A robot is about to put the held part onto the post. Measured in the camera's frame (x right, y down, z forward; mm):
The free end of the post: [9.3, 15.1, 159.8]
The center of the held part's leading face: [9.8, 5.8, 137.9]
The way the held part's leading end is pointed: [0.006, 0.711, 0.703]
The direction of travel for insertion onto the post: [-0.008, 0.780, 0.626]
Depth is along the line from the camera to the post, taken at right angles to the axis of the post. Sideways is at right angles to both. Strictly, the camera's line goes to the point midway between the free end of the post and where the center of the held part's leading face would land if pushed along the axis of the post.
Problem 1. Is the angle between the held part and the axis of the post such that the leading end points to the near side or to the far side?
Far side
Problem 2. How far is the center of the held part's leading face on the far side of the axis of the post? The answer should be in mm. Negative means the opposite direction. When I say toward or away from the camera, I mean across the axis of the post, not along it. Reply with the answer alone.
-11.1
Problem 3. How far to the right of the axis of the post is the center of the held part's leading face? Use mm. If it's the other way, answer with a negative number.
1.5
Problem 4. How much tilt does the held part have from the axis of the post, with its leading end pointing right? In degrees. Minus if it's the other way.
0
